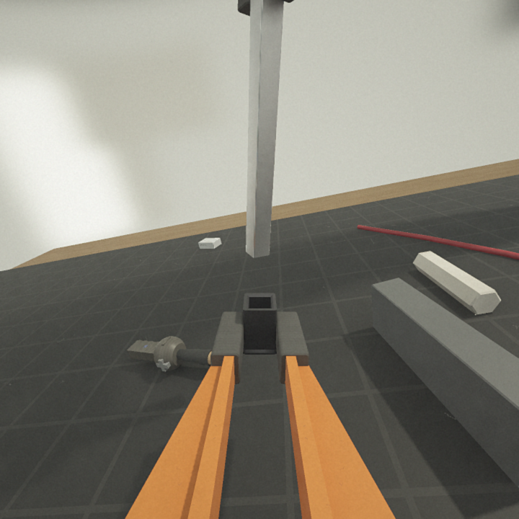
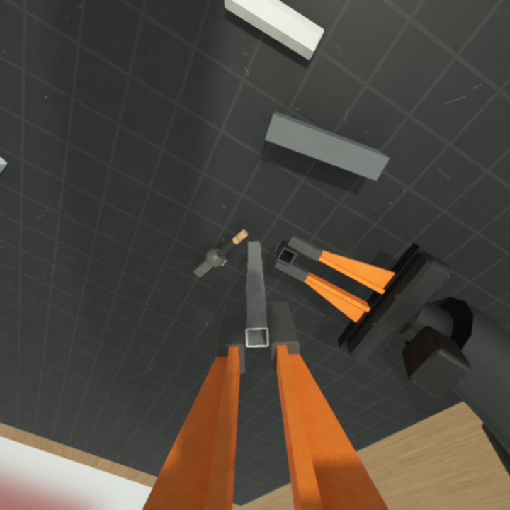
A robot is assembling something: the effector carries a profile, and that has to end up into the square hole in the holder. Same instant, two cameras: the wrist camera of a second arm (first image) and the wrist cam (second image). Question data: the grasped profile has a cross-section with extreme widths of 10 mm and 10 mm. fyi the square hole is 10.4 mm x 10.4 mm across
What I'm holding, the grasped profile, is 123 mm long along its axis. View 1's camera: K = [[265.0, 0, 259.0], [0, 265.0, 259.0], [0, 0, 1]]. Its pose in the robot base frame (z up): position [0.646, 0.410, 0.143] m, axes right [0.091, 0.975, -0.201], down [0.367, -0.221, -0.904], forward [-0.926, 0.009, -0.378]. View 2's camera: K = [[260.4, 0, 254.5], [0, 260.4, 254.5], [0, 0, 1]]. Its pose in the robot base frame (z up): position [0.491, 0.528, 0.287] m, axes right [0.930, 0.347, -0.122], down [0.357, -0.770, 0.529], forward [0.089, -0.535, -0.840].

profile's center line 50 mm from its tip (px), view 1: [261, 157]

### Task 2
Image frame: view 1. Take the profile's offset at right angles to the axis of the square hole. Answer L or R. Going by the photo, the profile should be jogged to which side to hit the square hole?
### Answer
R

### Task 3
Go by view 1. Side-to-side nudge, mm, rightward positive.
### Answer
1.2 mm
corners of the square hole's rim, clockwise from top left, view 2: [284, 249], [294, 254], [289, 263], [279, 259]
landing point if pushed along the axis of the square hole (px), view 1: [257, 270]
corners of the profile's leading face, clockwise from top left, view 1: [245, 251], [260, 248], [269, 255], [253, 258]
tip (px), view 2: [254, 246]

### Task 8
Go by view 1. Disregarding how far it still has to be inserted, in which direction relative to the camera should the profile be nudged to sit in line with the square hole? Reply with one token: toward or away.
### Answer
toward

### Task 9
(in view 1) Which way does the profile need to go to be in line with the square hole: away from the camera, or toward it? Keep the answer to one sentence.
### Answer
It needs to go toward the camera.
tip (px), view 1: [257, 253]

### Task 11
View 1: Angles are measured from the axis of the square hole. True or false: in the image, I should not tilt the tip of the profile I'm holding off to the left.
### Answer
True

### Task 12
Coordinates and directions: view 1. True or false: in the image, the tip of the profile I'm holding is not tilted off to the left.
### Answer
False

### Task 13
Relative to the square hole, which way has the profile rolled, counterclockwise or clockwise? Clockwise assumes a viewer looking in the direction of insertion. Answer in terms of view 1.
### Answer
counterclockwise

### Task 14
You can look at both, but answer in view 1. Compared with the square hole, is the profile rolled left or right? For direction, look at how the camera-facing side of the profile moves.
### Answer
right
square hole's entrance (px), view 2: [286, 256]
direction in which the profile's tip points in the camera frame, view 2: [-0.01, -0.35, 0.94]

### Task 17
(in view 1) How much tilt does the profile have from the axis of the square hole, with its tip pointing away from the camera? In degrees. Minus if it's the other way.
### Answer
2
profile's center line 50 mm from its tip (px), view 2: [255, 269]
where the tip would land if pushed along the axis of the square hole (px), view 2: [254, 242]
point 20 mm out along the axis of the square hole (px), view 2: [288, 265]
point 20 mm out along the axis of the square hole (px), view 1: [259, 260]
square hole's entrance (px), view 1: [259, 301]
